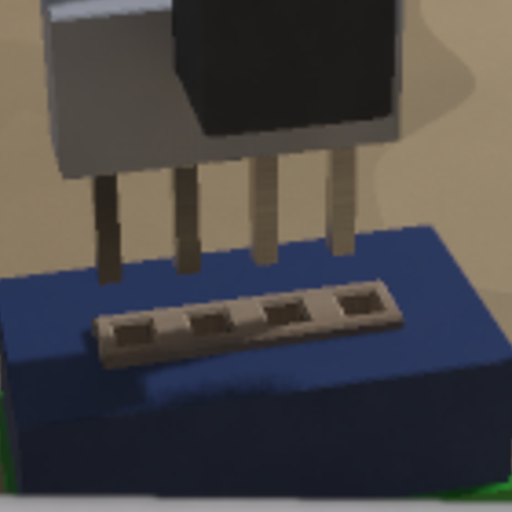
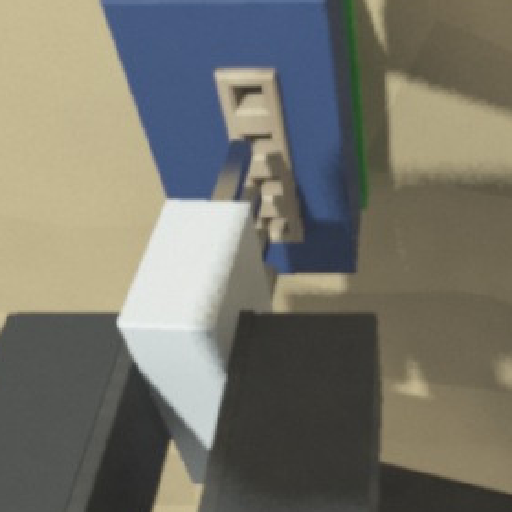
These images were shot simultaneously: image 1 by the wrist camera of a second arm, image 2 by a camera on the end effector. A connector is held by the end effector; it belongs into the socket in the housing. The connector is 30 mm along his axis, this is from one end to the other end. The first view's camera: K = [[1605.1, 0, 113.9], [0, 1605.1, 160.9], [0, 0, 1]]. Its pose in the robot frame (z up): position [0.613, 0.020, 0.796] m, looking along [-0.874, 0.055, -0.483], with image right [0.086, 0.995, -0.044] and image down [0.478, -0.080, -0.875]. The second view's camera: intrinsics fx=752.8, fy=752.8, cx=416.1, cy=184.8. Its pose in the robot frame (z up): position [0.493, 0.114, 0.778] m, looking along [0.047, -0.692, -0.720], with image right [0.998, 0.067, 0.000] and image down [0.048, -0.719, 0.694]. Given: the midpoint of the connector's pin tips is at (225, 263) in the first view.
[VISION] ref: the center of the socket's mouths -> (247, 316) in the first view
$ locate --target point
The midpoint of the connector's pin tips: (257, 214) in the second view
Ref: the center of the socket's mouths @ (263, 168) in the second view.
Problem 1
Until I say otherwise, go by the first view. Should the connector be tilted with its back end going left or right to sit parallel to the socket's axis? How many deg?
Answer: right, 1 degree
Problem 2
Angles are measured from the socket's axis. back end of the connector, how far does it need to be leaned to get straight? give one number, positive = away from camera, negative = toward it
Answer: -3°
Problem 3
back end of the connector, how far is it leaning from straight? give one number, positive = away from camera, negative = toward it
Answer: +3°
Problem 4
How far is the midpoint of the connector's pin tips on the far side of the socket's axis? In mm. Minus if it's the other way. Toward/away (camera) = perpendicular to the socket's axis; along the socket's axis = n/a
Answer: -0.4
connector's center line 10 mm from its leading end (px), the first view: (223, 175)
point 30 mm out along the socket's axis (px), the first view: (245, 54)
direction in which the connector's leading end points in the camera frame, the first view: [0.05, 0.90, 0.44]
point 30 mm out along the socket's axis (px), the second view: (223, 351)
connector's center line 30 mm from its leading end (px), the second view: (201, 416)
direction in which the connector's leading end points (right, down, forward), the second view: [0.05, -0.69, 0.72]
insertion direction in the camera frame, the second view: [0.00, -0.69, 0.72]
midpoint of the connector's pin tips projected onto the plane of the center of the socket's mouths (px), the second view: (264, 179)
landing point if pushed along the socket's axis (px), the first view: (226, 318)
